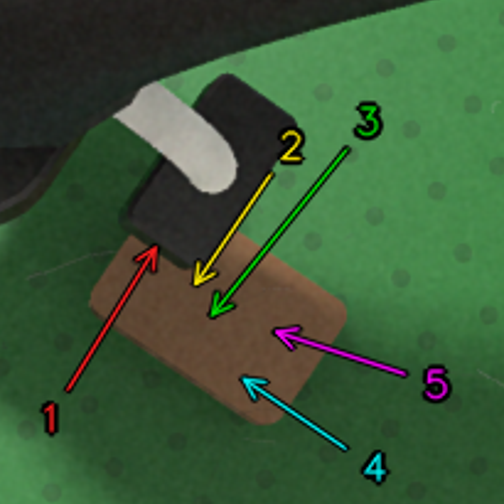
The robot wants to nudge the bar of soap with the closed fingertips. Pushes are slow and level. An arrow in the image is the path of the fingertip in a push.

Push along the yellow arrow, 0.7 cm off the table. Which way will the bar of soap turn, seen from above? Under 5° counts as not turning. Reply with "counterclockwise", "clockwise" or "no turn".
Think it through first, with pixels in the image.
The push goes from (270, 174) to (195, 284).
In the image, it goes mostly down.
The center of mass is at (216, 309).
The push's line passes left of the center of mass.
Pushing down, left of the center of mass, turns it counterclockwise.
Answer: counterclockwise
